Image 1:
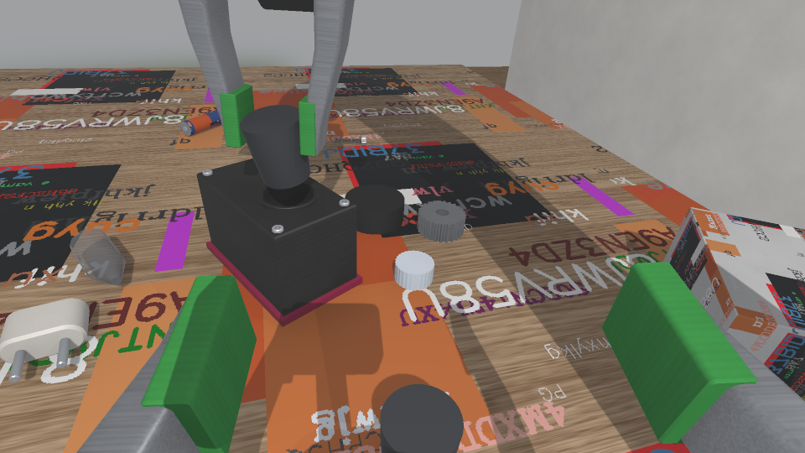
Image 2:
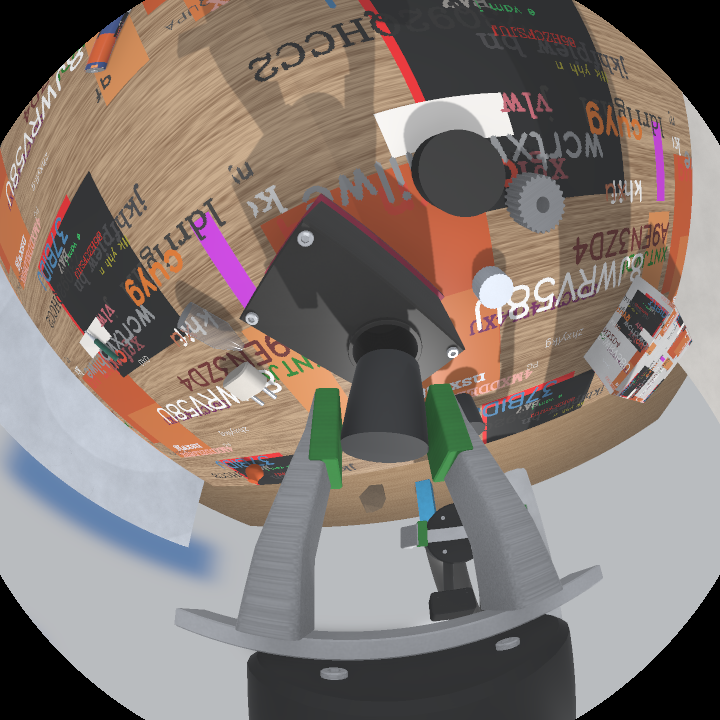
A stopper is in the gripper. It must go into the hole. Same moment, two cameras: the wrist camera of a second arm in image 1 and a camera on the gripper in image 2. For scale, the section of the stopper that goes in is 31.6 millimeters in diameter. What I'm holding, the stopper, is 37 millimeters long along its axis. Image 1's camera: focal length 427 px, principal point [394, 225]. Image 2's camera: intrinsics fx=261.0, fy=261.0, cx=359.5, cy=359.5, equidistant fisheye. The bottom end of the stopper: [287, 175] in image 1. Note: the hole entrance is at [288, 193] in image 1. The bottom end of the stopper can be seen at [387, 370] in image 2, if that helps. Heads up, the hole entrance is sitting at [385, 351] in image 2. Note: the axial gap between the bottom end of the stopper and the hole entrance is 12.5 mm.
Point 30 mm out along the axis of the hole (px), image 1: [284, 147]
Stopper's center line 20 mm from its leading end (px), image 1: [278, 146]
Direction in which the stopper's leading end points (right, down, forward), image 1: [0.08, 0.75, 0.66]
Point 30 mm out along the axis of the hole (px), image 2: [391, 400]
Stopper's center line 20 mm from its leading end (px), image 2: [386, 409]
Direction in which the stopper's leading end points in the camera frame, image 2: [0.10, -0.77, 0.63]
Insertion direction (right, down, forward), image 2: [-0.01, -0.66, 0.75]
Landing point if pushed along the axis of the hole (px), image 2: [385, 352]
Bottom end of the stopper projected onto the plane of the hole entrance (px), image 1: [288, 193]

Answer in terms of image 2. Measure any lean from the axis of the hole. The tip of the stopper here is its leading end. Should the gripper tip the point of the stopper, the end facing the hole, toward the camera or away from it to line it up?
Away from it

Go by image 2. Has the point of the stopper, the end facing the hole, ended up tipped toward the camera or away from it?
Toward the camera

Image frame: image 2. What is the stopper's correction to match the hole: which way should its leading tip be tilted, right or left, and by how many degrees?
Left, 8 degrees

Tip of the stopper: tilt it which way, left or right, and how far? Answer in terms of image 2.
8° to the left

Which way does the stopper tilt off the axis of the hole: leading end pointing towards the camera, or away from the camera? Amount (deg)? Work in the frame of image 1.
Away, 6°

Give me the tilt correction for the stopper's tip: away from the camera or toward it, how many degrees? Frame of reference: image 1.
Toward the camera, 6°
